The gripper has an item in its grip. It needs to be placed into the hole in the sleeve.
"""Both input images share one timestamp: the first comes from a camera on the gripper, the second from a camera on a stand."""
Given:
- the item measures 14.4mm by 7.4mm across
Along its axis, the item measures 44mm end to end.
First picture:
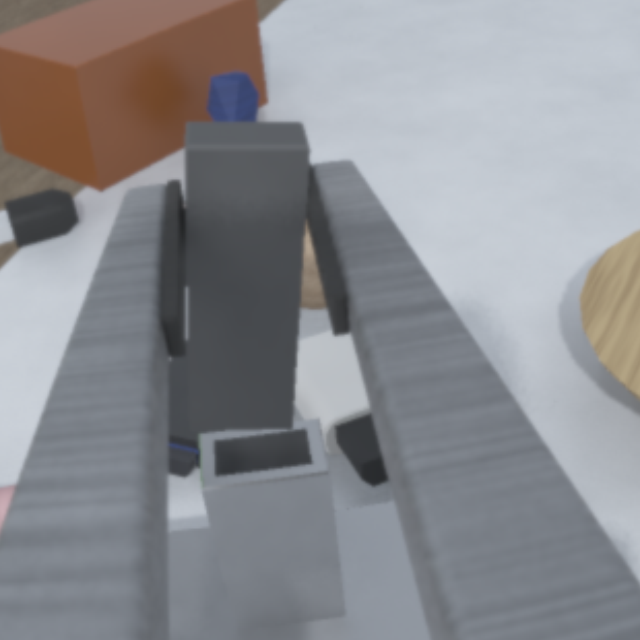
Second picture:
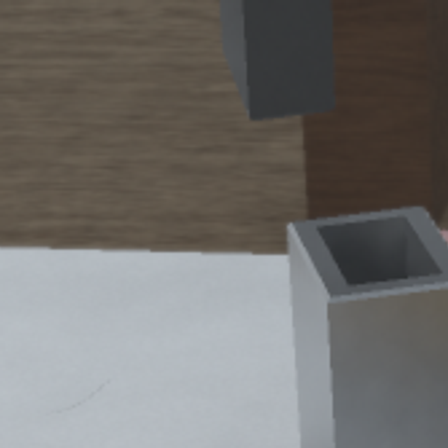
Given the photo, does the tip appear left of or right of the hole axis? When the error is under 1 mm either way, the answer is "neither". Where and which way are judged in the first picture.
left

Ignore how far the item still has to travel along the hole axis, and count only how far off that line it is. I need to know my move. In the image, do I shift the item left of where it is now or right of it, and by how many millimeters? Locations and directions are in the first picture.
Right of it, 2.3 mm

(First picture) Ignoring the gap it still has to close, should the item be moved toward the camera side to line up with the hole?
No

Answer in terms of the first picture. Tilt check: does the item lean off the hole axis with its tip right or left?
left

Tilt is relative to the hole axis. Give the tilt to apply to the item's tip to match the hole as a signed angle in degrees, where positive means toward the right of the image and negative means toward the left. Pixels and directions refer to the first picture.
+8.3°

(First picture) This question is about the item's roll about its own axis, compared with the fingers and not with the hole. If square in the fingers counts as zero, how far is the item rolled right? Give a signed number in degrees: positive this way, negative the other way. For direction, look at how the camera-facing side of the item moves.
0.0
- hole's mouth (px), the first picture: [262, 452]
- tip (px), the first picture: [239, 415]
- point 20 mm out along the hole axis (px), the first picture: [245, 357]
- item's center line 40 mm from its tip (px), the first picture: [245, 164]
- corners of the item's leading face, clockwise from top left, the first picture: [192, 400], [284, 399], [289, 429], [193, 431]
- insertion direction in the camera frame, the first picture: [0.09, 0.91, 0.40]
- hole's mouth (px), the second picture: [377, 249]
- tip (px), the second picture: [277, 83]
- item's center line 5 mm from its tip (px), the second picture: [274, 29]
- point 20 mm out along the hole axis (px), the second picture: [368, 30]
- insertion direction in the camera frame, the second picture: [0.08, 0.86, 0.50]
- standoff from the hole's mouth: 15.8 mm
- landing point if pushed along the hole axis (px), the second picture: [288, 253]
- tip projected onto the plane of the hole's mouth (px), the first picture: [253, 488]

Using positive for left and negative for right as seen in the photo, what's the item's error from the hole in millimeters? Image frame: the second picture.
+8.1 mm

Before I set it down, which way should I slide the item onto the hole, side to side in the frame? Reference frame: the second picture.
Right
